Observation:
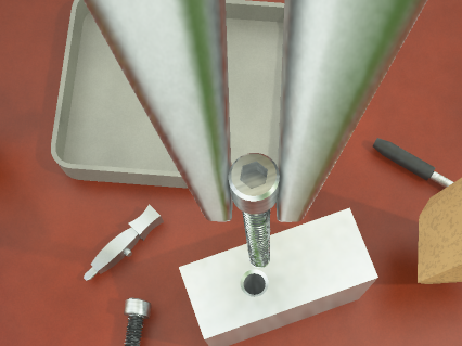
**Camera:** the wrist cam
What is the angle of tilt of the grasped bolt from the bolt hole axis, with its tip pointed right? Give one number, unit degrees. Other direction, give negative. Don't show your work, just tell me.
2

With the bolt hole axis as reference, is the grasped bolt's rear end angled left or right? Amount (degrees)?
2° left

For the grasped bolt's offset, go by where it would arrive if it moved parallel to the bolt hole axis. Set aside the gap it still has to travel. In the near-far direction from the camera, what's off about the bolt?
It's too far from the camera.

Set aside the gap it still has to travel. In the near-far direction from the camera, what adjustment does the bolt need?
Move it nearer the camera.
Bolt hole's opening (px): (254, 283)
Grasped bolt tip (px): (259, 258)
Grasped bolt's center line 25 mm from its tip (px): (257, 229)
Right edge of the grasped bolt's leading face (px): (269, 258)
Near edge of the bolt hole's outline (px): (254, 293)
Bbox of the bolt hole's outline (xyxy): [243, 272, 265, 293]
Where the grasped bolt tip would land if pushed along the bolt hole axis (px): (259, 277)
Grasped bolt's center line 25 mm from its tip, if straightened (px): (259, 228)
